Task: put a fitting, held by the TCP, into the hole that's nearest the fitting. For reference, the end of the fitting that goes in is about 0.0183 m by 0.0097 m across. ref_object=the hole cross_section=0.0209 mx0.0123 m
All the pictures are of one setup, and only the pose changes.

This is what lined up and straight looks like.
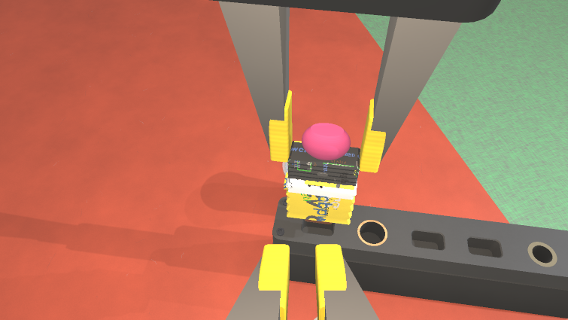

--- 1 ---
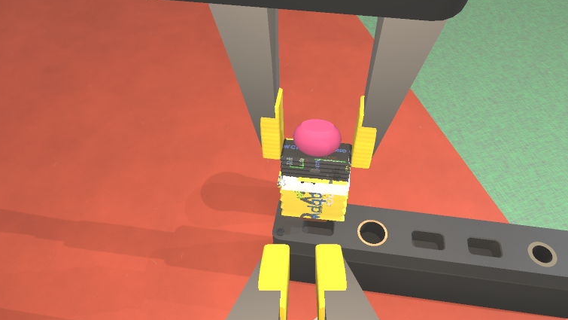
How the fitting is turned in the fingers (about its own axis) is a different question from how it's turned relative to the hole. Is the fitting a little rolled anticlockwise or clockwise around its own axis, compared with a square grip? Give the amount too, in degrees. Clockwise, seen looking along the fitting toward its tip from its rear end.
0°

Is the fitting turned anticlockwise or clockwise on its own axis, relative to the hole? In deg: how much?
Anticlockwise, 1°
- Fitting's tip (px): (313, 215)

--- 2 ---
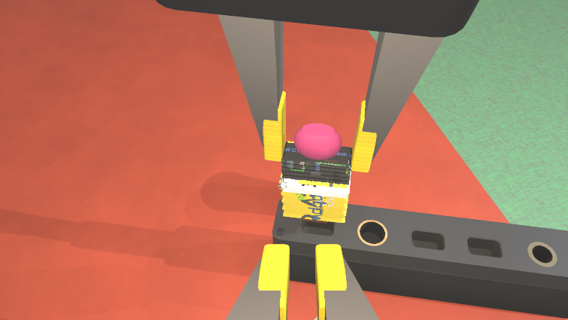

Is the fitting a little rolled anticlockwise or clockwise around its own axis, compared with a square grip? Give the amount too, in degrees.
0°

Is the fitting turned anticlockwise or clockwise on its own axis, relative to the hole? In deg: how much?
0°
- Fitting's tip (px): (315, 216)

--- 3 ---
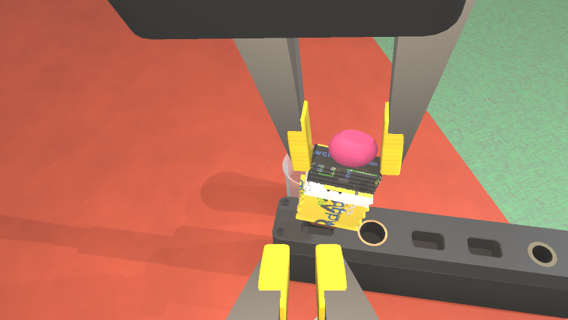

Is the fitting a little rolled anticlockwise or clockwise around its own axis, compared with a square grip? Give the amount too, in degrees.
0°

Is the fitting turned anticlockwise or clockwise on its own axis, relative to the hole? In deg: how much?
0°
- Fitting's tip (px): (324, 220)
